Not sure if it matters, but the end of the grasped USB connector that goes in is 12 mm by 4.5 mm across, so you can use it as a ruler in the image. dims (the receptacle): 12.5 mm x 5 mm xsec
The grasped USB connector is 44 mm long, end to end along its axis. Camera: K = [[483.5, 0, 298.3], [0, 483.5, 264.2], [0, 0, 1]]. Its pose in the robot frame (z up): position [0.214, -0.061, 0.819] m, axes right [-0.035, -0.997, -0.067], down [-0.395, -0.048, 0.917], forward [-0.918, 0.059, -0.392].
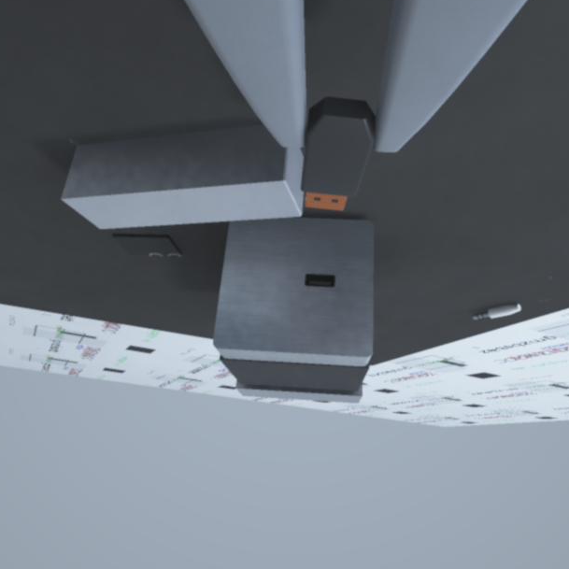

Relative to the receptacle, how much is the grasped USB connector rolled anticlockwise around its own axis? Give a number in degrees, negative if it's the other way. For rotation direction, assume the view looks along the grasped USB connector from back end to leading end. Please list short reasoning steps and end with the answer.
Across its leading end, its midline runs from (305, 200) to (343, 204)
Matched to the receptacle, that would run from (305, 201) to (343, 204)
So it's rolled about 1° clockwise
Final answer: -1
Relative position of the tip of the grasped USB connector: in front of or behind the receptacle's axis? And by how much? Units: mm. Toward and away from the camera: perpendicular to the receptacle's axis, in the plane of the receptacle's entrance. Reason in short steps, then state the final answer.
Leading end at (324, 202), receptacle at (320, 280)
Gap along the axis ≈ 70.5 mm
Pushed straight in, it lands at (322, 284)
Its miss has a component of 3.4 px toward the viewer
Scale that way ≈ 2.09 px/mm
Offset = 3.4 / 2.09 = 1.6 mm
Final answer: In front, 1.6 mm
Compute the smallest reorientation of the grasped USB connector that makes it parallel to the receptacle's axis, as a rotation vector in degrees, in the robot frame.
[0, 1, 5]
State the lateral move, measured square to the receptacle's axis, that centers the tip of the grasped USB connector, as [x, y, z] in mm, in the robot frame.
[0.0, 1.1, -1.6]
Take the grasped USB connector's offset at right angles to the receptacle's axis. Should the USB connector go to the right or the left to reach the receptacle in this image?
The left
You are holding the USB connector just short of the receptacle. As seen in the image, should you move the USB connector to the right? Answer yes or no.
No
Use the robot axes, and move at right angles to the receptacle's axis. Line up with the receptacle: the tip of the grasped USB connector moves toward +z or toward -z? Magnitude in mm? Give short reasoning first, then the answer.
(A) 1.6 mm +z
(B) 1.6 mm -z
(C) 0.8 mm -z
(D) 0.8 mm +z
Move to the right ≈ -1.1 mm, along [0.00, -1.00, -0.03]
Move away from the viewer ≈ 1.6 mm, along [0.00, 0.03, -1.00]
z: -1.1 × -0.03 + 1.6 × -1.0 = -1.6 mm
Final answer: B
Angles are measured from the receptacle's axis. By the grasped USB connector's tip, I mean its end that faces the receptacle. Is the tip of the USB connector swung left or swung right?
It's swung left.
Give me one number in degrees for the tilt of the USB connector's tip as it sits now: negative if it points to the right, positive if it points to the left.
+5°
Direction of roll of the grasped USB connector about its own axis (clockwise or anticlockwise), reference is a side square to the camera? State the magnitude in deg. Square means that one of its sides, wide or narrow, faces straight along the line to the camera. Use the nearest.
Anticlockwise, 7°
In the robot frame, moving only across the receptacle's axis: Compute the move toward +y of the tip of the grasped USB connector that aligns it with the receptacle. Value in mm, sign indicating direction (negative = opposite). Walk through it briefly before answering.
Move to the right ≈ -1.1 mm, along [0.00, -1.00, -0.03]
Move away from the viewer ≈ 1.6 mm, along [0.00, 0.03, -1.00]
y: -1.1 × -1.0 + 1.6 × 0.03 = 1.1 mm
Final answer: 1.1
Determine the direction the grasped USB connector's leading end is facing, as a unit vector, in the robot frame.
[-1.00, 0.09, -0.02]
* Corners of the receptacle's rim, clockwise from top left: (306, 274), (334, 276), (333, 286), (305, 285)
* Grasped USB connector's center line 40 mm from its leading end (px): (342, 118)
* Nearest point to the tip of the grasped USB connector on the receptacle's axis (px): (321, 198)
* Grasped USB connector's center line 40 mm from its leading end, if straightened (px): (326, 115)
